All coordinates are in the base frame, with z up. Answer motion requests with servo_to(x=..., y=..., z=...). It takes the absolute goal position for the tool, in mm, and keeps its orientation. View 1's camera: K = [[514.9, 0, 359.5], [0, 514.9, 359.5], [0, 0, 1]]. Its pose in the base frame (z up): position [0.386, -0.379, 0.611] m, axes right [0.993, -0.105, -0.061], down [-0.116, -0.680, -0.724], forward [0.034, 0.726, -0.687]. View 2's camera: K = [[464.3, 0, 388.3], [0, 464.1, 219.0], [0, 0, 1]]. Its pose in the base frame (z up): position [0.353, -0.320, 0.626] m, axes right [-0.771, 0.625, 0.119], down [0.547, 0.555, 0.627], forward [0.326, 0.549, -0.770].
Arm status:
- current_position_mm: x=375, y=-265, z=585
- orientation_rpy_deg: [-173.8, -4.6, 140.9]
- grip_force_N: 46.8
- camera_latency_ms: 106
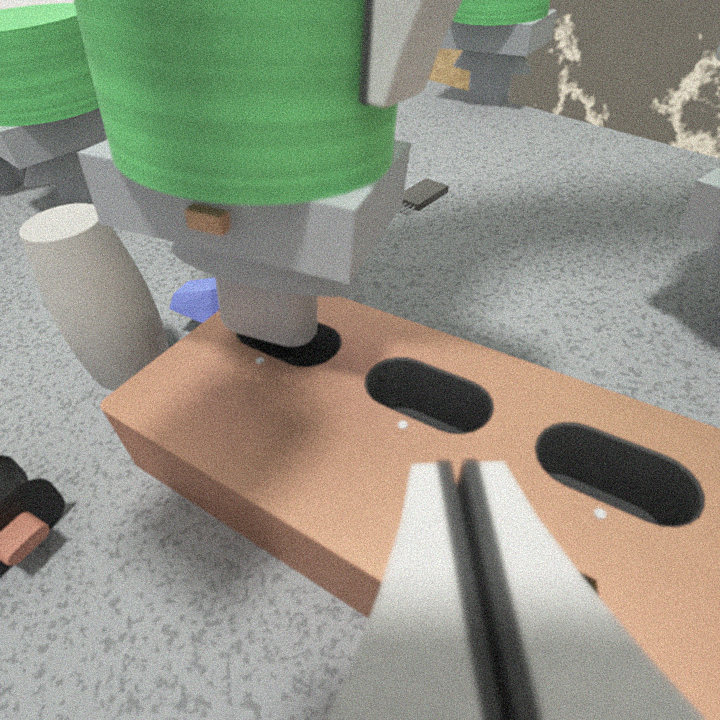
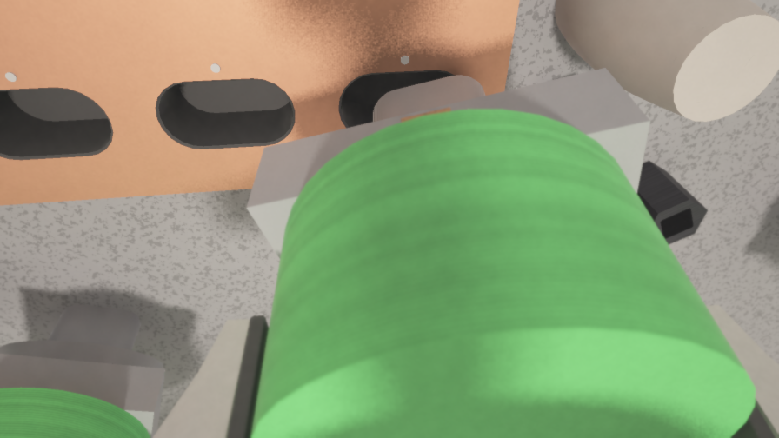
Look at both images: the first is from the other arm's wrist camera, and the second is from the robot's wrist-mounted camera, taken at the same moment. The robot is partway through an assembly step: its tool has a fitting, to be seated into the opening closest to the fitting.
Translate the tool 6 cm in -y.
servo_to(x=375, y=-325, z=585)
